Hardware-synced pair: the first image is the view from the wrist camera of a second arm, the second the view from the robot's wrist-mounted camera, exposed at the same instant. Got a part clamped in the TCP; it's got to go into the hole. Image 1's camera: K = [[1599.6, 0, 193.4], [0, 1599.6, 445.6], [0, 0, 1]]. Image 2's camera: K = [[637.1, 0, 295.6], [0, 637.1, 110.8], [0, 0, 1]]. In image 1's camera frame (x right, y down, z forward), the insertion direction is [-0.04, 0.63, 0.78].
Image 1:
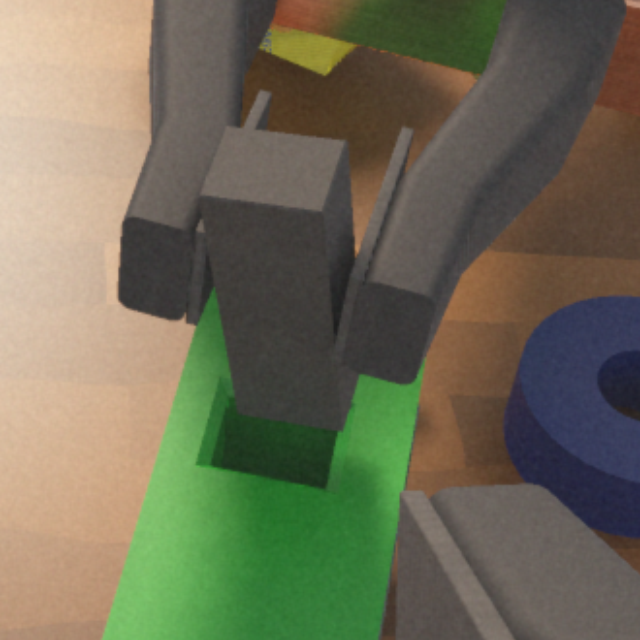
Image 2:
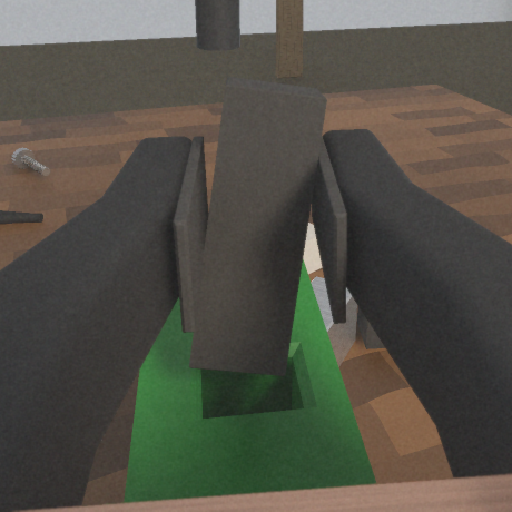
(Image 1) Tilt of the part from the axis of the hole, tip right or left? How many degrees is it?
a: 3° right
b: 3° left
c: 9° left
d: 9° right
d

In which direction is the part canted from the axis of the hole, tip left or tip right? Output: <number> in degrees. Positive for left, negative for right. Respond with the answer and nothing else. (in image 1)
-9

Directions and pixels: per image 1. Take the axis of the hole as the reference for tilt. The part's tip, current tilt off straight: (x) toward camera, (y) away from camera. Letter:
y

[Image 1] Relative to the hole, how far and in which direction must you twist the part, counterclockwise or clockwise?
Twist it 5° counterclockwise.

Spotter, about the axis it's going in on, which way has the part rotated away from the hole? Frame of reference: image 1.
Clockwise

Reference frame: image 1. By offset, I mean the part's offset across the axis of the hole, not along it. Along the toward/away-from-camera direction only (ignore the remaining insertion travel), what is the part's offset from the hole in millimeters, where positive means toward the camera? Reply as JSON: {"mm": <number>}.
{"mm": -2.6}

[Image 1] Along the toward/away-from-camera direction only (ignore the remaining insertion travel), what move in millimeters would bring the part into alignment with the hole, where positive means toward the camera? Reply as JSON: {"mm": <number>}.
{"mm": 2.6}

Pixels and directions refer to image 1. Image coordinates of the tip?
[300, 390]

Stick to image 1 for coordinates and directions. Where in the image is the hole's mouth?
[277, 433]

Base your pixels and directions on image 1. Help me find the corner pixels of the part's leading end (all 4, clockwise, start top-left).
[260, 348], [363, 365], [343, 433], [238, 414]

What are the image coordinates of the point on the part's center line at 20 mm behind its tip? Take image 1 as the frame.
[290, 302]

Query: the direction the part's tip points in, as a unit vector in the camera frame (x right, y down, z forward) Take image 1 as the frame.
[0.13, 0.56, 0.82]

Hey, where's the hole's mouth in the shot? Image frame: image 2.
[250, 377]

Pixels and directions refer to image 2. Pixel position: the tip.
[237, 353]

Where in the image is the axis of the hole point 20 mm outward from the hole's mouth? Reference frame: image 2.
[249, 277]

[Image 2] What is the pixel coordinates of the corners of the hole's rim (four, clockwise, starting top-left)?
[200, 356], [292, 348], [304, 400], [201, 410]

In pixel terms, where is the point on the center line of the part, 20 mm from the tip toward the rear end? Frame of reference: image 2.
[253, 240]

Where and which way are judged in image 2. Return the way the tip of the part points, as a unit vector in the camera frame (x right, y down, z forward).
[-0.14, 0.98, 0.14]

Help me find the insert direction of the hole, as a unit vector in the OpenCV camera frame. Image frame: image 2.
[-0.01, 0.96, 0.28]

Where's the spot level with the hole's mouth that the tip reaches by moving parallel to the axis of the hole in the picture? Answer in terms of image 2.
[238, 389]

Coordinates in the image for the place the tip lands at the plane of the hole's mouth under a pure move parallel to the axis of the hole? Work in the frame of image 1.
[296, 422]

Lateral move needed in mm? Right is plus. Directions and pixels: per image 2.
2.1 mm

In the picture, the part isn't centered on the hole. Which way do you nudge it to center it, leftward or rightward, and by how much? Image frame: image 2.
Rightward, 2.1 mm
